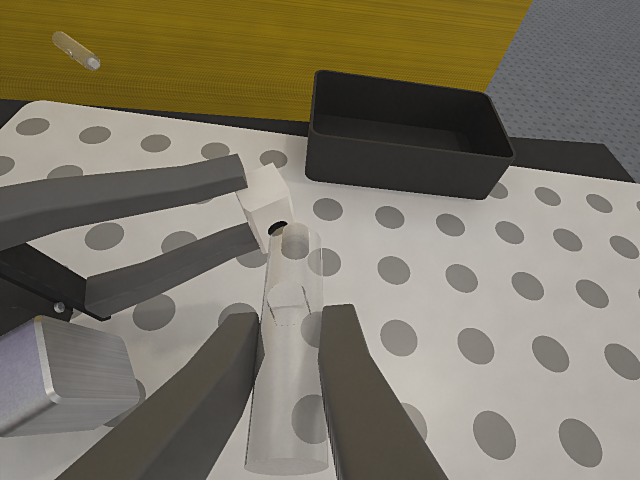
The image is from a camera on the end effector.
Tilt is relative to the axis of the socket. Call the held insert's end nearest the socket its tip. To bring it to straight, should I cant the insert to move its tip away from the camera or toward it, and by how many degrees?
Tip toward the camera, 15.5°

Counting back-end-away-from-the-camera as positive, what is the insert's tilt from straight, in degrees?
-15.5 degrees

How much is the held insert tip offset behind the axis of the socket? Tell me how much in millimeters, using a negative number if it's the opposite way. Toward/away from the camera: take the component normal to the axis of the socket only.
-32

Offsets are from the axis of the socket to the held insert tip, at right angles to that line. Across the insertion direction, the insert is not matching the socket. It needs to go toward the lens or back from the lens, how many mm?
Back from the lens, 32 mm.

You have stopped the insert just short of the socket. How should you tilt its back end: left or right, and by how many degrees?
Right, 22.6°

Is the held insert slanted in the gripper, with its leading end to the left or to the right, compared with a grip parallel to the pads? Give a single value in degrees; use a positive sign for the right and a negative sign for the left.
0.0

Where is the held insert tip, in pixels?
(295, 231)

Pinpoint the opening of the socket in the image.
(278, 228)

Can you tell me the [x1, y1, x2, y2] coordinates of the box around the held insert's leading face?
[283, 222, 308, 240]

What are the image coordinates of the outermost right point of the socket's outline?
(287, 223)

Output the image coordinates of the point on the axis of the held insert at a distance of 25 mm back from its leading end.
(293, 296)

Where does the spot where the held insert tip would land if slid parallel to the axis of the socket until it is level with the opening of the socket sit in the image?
(264, 177)

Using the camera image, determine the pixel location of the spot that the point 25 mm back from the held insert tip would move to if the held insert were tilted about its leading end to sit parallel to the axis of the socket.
(332, 294)
